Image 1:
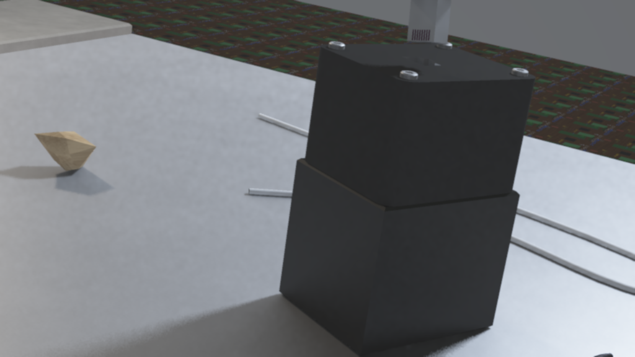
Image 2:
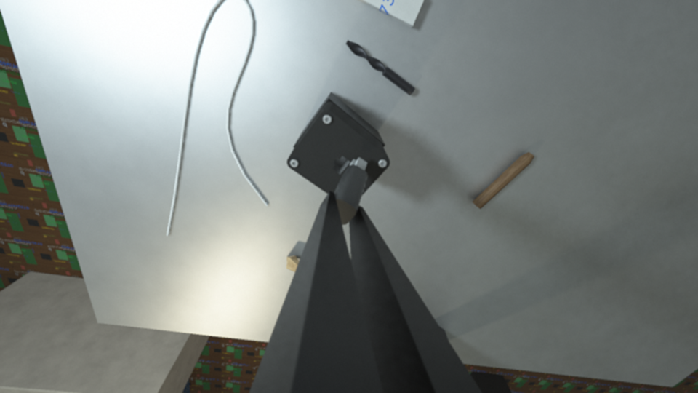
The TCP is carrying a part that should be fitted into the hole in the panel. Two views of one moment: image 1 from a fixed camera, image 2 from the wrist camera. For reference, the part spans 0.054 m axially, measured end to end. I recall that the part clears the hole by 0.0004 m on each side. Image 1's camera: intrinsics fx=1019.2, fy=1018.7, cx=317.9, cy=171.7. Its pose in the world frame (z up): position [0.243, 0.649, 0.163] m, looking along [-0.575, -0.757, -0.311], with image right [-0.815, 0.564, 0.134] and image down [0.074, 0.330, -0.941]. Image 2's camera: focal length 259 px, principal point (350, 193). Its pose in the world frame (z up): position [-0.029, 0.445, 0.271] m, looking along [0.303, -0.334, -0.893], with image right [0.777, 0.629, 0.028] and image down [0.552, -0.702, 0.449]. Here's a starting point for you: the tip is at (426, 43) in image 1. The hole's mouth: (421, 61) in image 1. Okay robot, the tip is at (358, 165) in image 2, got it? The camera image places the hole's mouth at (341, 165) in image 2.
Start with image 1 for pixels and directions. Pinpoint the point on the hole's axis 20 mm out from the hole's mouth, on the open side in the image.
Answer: (431, 2)

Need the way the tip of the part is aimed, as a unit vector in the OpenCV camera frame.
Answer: [-0.09, 0.99, 0.07]

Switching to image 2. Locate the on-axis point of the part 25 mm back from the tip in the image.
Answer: (351, 184)

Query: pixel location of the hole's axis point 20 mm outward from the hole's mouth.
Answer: (340, 176)

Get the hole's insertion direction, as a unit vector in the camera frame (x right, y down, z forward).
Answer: [-0.03, -0.45, 0.89]

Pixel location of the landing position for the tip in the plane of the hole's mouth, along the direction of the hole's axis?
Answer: (357, 161)

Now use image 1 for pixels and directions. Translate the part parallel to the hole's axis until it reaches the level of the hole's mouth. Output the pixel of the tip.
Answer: (422, 68)

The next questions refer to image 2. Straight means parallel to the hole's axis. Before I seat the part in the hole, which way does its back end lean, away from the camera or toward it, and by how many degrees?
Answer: Away from the camera, by 5.7 degrees.

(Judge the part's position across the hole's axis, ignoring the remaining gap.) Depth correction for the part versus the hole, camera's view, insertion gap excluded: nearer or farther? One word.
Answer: farther

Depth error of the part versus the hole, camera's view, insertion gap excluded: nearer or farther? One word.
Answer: nearer

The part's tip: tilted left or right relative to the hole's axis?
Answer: right
